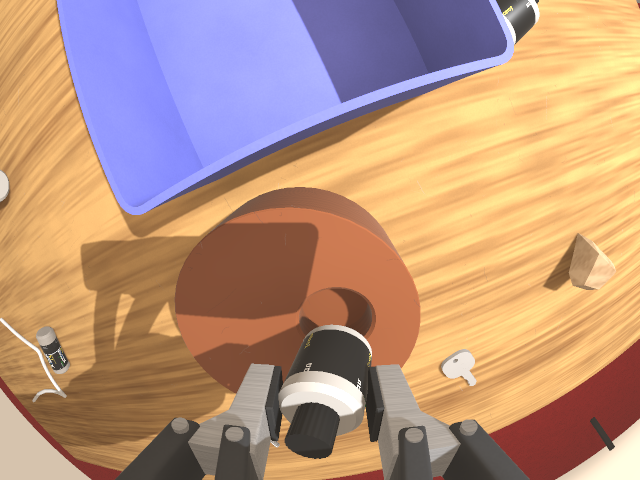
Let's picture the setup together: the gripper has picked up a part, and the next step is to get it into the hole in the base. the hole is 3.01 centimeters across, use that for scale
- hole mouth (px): (335, 322)
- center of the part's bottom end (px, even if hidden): (337, 350)
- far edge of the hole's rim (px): (337, 349)
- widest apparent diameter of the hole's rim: 74 px
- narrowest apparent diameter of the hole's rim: 59 px
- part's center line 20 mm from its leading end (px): (326, 386)
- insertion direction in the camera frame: [0.02, -0.34, 0.94]
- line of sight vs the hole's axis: 36°
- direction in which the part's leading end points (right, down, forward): [0.23, -0.32, 0.92]
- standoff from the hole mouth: 9.3 mm
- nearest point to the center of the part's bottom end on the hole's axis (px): (336, 336)
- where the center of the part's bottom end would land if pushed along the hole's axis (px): (336, 335)
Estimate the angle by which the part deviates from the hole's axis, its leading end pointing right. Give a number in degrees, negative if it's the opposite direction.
12
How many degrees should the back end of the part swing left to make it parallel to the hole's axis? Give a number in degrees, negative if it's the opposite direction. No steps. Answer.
-12
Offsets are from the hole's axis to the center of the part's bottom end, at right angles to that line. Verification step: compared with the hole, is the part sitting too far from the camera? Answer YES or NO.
YES
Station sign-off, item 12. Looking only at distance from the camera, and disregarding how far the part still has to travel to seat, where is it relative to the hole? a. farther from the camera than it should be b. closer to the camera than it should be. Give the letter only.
a
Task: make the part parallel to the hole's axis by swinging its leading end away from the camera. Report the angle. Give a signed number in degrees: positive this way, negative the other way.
-1
